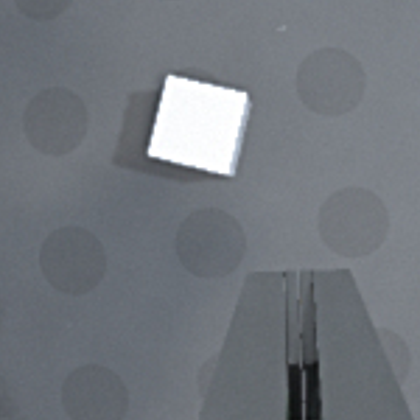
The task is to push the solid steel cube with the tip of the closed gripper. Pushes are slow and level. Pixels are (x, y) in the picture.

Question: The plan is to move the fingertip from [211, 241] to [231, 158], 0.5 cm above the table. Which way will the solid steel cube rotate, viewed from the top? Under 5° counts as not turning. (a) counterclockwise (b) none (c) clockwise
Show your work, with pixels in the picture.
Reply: In the picture, it goes mostly up.
The center of mass is at [201, 128].
The push's line passes right of the center of mass.
Pushing up, right of the center of mass, turns it counterclockwise.
Answer: a
